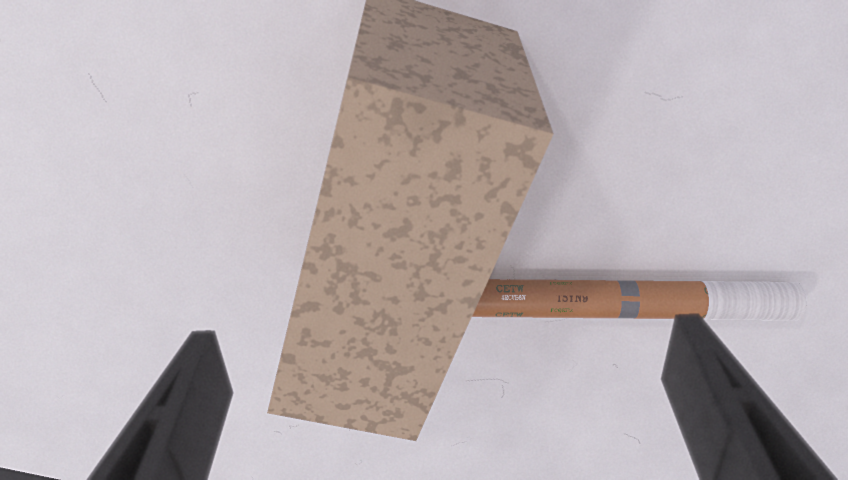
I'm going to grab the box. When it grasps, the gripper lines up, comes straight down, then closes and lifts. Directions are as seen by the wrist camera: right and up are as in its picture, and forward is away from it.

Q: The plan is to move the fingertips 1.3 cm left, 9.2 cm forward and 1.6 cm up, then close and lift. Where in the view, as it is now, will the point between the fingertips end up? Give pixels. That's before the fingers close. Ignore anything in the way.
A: (394, 255)

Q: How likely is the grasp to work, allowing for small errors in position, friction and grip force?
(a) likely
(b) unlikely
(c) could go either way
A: a

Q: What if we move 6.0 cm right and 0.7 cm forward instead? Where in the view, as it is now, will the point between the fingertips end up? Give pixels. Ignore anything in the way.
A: (758, 349)

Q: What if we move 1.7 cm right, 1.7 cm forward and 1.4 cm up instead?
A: (524, 270)

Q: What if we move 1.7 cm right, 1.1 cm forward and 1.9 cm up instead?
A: (529, 248)

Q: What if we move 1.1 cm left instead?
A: (386, 355)
